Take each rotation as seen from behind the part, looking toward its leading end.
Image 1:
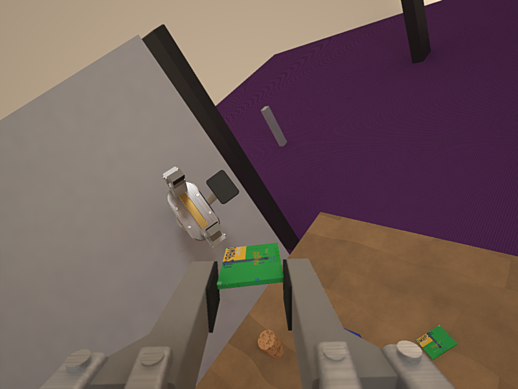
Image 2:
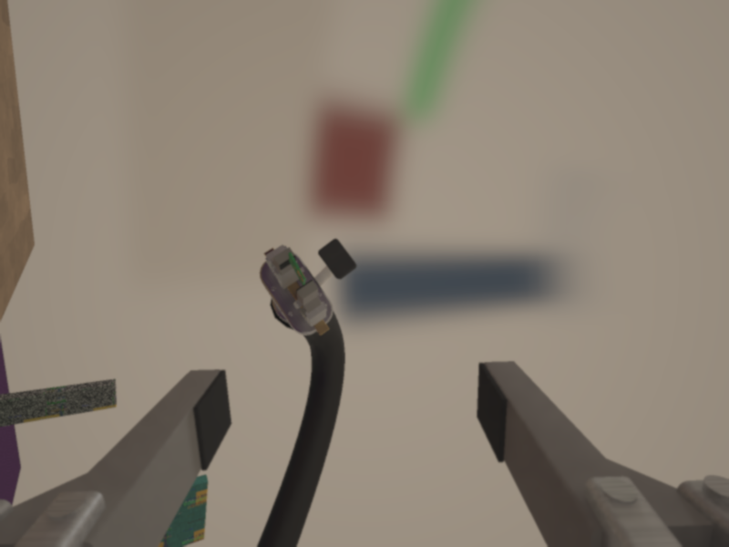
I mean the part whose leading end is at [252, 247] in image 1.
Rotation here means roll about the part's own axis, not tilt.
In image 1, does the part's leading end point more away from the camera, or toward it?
Away
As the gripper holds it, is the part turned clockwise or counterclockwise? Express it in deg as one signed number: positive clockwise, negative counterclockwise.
-5
